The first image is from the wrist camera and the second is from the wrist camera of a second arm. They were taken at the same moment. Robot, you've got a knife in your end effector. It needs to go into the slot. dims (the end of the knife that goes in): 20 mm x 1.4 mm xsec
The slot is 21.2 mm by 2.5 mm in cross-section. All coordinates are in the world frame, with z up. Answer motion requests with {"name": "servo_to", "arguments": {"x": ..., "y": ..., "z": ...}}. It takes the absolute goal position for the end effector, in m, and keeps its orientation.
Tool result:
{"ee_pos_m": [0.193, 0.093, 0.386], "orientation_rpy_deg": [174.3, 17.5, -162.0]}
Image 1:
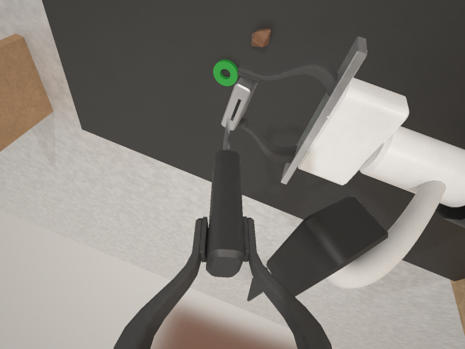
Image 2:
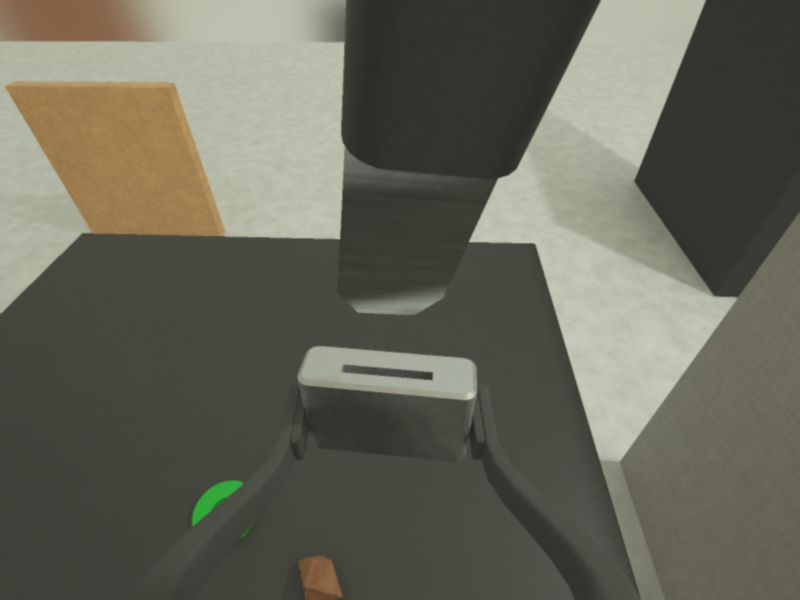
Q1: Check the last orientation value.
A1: [174.3, 17.5, -162.0]

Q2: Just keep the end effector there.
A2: {"name": "servo_to", "arguments": {"x": 0.193, "y": 0.093, "z": 0.386}}
